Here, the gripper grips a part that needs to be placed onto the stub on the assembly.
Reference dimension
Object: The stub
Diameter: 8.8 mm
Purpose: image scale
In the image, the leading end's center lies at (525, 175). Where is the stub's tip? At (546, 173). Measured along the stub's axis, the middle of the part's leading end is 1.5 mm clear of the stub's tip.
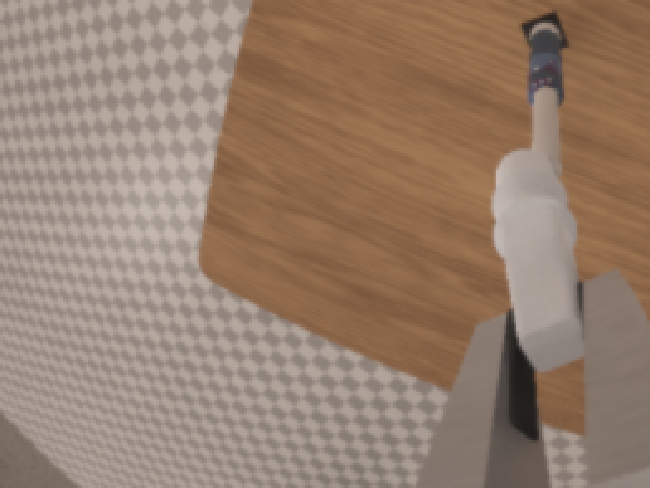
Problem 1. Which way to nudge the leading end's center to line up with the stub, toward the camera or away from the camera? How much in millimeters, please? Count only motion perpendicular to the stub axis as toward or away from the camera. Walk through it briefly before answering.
Leading end at (525, 175), stub at (546, 173)
Gap along the axis ≈ 1.5 mm
Pushed straight on, it lands at (525, 173)
Its miss has a component of 0.1 px toward the camera
Scale that way ≈ 2.98 px/mm
Offset = 0.1 / 2.98 = 0.0 mm
=> 0.0 mm
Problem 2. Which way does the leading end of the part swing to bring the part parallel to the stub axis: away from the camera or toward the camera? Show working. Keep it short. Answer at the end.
Leading end at (525, 175)
50 mm back along its center line: (541, 263)
If it were straight, that would be at (519, 291)
The difference has a component of 25.8 px toward the camera
At about 3.49 px/mm, that's 25.8 / 3.49 = 7.4 mm
Its tail end leans asin(7.4 / 50) = 9° that way, so its leading end points away from the camera
=> toward
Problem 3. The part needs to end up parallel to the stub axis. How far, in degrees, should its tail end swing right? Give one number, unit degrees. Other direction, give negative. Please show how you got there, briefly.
Leading end at (525, 175)
50 mm back along its center line: (541, 263)
If it were straight, that would be at (519, 291)
The difference has a component of 21.0 px right
At about 4.63 px/mm, that's 21.0 / 4.63 = 4.5 mm
Its tail end leans asin(4.5 / 50) = 5° that way, so its leading end points left
=> -5
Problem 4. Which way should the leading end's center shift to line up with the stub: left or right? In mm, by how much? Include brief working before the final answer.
Leading end at (525, 175), stub at (546, 173)
Gap along the axis ≈ 1.5 mm
Pushed straight on, it lands at (525, 173)
Its miss has a component of 21.1 px left
Scale that way ≈ 3.48 px/mm
Offset = 21.1 / 3.48 = 6.1 mm
=> right, 6.1 mm
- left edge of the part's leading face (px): (496, 176)
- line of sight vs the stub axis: 31 degrees
